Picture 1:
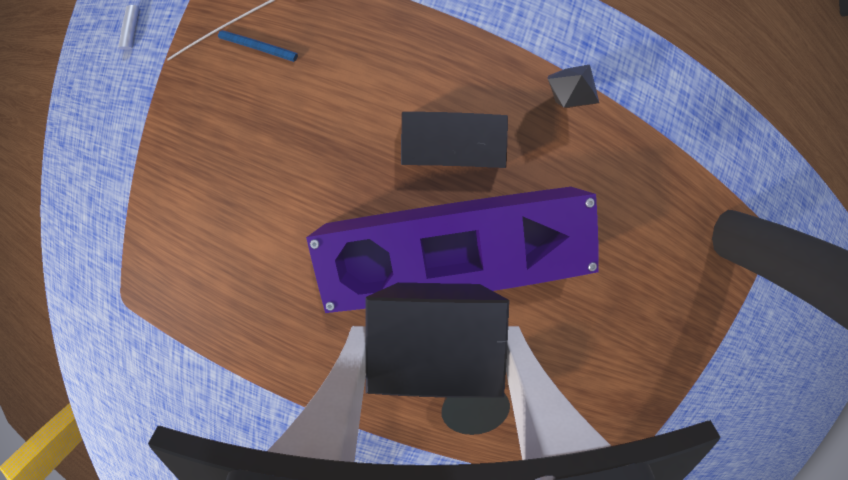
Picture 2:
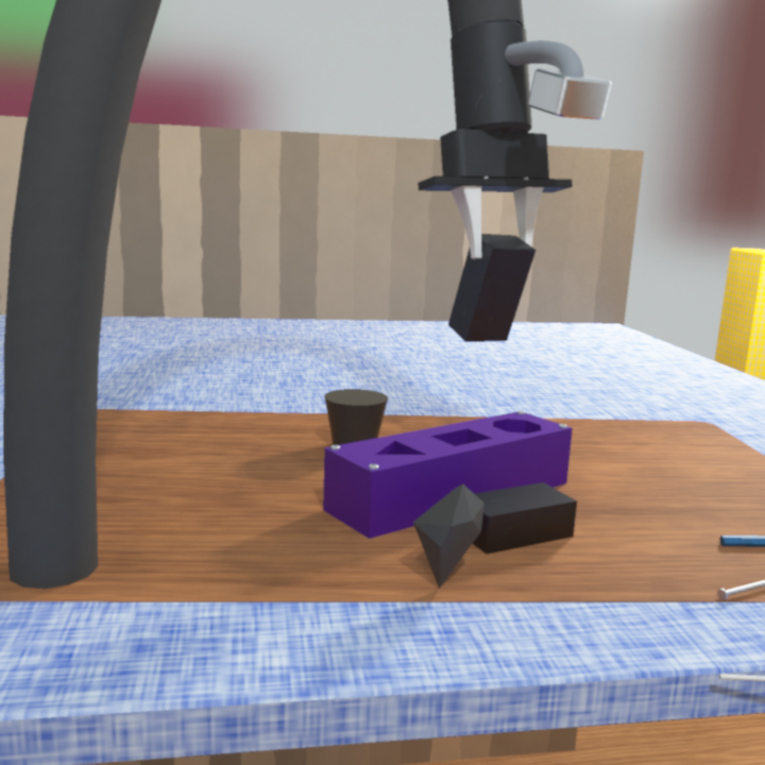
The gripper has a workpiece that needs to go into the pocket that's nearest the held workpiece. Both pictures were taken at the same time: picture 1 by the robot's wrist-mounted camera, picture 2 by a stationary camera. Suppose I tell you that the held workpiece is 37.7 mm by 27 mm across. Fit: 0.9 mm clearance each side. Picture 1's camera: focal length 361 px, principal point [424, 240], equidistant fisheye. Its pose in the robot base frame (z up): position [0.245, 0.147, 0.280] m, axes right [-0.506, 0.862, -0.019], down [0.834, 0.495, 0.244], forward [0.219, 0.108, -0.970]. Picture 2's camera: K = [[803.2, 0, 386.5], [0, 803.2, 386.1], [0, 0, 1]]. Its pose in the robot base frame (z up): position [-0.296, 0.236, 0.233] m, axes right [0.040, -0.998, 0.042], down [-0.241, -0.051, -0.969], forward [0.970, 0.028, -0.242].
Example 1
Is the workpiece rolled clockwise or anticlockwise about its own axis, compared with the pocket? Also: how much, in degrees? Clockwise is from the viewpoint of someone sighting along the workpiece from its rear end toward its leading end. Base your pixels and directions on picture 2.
clockwise, 10°
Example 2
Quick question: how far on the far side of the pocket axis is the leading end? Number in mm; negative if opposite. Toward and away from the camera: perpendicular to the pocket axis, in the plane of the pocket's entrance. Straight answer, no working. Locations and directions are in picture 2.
9.8
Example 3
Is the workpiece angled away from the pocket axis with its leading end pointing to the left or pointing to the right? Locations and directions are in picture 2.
left
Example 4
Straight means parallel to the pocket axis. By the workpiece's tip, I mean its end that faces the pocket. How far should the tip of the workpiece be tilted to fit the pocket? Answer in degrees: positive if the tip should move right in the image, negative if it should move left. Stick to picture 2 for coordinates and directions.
+11°
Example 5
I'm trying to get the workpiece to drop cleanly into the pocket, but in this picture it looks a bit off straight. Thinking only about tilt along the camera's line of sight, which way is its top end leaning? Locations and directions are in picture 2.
Toward the camera
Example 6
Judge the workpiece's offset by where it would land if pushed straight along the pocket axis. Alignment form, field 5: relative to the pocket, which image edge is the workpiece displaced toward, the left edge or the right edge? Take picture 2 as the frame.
Right edge
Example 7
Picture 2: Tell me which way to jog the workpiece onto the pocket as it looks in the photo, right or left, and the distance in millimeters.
Left, 6.4 millimeters
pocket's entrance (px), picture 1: [452, 254]
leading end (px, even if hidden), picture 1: [438, 312]
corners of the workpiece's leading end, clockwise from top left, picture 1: [400, 283], [477, 285], [476, 339], [399, 337]
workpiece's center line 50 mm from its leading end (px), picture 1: [437, 332]
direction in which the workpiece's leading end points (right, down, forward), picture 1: [0.05, 0.06, 1.00]
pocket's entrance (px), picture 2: [461, 437]
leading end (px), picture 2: [477, 333]
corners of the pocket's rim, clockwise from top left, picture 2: [429, 436], [467, 428], [493, 438], [454, 446]
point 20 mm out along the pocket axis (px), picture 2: [463, 412]
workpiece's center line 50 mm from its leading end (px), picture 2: [495, 272]
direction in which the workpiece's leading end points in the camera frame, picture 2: [-0.21, 0.85, 0.48]
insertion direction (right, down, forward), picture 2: [-0.04, 0.97, 0.24]
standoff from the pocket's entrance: 79.4 mm
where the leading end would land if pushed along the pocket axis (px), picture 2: [470, 434]
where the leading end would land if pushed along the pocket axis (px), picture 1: [436, 260]
